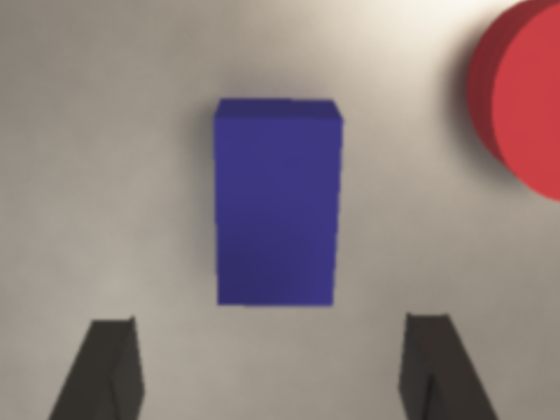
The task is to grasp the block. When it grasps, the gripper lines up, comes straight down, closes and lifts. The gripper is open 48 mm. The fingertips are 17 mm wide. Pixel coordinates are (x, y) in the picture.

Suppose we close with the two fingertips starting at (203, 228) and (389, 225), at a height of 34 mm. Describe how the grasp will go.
The fingers miss it, and close on air.
